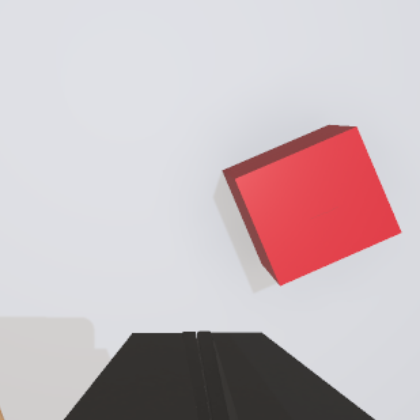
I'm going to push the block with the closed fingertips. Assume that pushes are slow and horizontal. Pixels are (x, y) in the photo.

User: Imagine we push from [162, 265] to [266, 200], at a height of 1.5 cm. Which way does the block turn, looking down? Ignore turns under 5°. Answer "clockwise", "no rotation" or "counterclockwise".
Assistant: clockwise
